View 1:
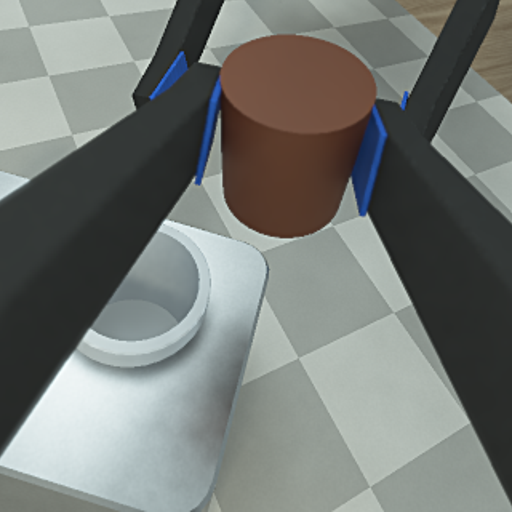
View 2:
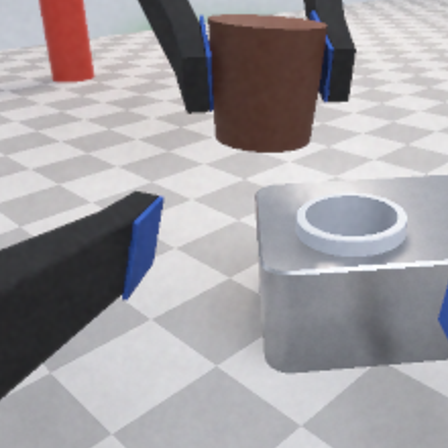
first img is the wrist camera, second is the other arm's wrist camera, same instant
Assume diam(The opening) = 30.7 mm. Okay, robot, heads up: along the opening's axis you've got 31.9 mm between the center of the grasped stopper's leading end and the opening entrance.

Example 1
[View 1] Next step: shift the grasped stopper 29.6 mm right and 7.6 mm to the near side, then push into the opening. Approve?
Not yet. That move goes the wrong way. Swing the grasped stopper's rear end 5 degrees right, pivoting on its bottom. Shift the grasped stopper 29.6 mm left and 7.6 mm to the near side. Then guide it straight in.
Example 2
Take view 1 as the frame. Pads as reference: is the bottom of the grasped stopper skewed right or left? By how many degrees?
Right, 5 degrees
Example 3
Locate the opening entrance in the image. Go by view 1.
[136, 280]
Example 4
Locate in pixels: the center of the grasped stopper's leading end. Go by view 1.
[282, 189]
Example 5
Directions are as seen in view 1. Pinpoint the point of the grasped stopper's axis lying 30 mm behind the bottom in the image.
[297, 87]
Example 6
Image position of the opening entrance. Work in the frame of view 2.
[351, 214]
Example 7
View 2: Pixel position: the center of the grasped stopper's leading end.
[263, 137]
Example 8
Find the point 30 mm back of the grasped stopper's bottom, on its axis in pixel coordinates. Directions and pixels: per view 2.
[267, 29]
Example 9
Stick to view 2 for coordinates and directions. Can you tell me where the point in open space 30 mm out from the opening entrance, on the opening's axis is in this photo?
[352, 127]
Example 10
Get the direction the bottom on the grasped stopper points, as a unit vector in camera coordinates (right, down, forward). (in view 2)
[-0.07, 0.93, 0.36]
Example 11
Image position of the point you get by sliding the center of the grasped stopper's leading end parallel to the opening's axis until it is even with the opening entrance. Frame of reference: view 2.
[267, 236]
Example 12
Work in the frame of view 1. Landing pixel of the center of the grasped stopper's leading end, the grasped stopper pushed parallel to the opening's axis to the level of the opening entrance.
[258, 273]
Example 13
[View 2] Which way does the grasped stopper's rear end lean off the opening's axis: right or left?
Right
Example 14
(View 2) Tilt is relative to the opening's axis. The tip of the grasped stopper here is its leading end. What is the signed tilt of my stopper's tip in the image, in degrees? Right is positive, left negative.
-5°
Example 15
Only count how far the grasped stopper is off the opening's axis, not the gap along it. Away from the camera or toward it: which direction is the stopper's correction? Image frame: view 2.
Away from the camera.
